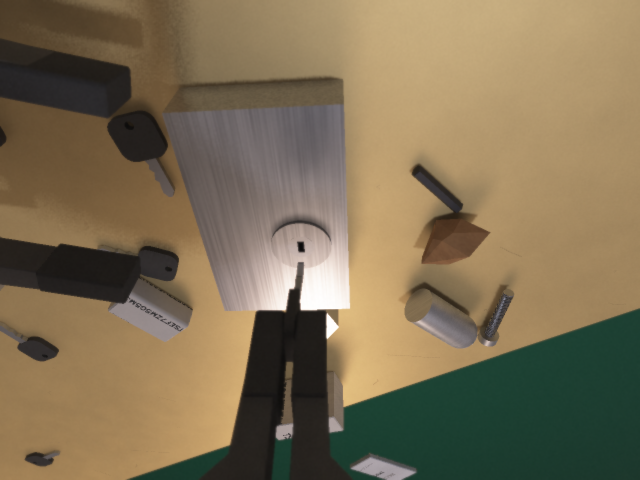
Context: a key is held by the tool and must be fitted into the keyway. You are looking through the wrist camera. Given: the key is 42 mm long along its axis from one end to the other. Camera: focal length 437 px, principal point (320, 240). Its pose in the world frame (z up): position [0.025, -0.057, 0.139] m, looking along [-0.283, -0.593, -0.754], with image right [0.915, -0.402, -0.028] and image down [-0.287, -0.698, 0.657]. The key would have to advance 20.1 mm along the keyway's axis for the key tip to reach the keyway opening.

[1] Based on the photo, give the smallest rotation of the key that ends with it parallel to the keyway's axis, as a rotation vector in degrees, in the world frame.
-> [3, 1, 0]
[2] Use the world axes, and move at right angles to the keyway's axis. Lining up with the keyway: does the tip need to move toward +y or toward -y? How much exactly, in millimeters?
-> 7.8 mm -y
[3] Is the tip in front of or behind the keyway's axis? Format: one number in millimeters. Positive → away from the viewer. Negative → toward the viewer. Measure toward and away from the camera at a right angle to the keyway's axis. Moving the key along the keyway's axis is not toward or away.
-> -9.3
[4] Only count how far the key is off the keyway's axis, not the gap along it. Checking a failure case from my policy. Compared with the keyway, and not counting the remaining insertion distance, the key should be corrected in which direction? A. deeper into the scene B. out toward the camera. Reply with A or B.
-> A
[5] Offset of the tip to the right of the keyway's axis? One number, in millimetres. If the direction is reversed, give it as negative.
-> 0.7
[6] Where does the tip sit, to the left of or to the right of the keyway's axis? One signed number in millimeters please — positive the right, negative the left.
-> 0.7
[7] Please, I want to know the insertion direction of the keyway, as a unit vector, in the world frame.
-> [0.00, 0.00, -1.00]
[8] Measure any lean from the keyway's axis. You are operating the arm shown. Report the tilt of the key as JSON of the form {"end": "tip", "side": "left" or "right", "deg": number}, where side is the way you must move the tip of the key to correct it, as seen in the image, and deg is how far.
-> {"end": "tip", "side": "left", "deg": 1.8}
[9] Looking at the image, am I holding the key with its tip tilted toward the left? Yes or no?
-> No
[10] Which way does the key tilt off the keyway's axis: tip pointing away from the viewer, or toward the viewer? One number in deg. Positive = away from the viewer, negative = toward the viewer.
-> 2.2
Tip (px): (301, 263)
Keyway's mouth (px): (301, 247)
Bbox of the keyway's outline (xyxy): [297, 241, 305, 252]
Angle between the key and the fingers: 2.6 deg
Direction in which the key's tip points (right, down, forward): [0.06, -0.62, 0.78]
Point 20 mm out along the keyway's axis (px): (298, 279)
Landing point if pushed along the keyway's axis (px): (304, 231)
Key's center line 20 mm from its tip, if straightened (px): (297, 302)
